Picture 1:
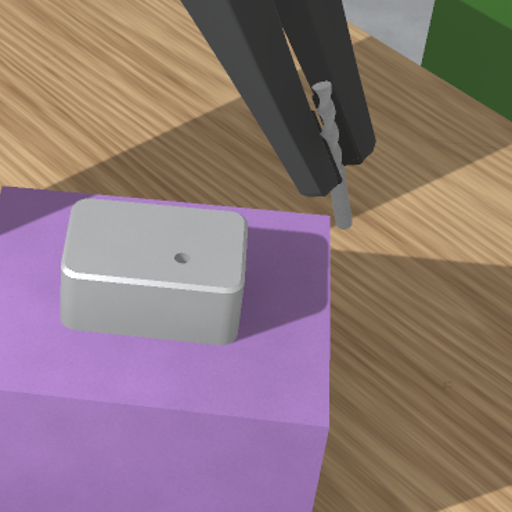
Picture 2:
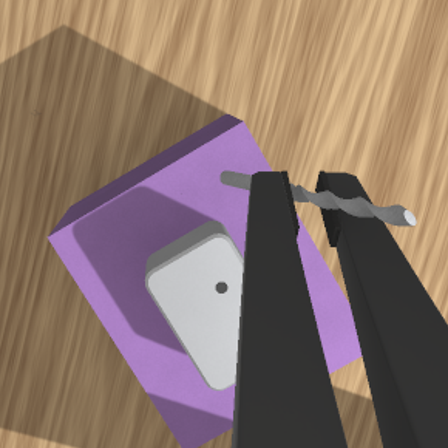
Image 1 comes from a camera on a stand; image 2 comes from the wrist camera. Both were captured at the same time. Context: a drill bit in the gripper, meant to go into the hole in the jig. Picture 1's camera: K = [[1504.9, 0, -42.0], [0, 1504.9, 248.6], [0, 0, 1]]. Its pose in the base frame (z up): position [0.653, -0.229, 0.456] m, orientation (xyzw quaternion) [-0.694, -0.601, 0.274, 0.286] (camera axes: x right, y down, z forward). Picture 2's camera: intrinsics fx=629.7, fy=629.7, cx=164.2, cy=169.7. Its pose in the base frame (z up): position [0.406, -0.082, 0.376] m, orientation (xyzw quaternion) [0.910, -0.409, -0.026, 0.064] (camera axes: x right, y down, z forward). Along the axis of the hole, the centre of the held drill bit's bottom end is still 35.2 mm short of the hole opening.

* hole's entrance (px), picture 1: (182, 258)
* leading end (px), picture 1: (344, 223)
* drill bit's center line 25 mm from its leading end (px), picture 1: (336, 174)
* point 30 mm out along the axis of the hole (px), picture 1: (189, 173)
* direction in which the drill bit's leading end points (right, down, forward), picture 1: [0.29, 0.42, 0.86]
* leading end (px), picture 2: (225, 177)
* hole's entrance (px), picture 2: (221, 287)
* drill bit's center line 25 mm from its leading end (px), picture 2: (280, 189)
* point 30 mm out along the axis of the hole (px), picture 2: (231, 321)
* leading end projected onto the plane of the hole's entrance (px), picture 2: (214, 161)
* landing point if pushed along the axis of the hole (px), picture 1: (325, 324)
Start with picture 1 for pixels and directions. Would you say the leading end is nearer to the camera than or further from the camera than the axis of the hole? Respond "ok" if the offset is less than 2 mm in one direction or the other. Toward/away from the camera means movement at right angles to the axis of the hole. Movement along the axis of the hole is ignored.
nearer
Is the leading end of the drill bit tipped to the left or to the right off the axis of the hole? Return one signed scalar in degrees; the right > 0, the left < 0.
10
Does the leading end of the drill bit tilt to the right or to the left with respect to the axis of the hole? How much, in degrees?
10° right
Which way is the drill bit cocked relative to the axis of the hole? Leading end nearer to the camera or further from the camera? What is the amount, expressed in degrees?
23° further
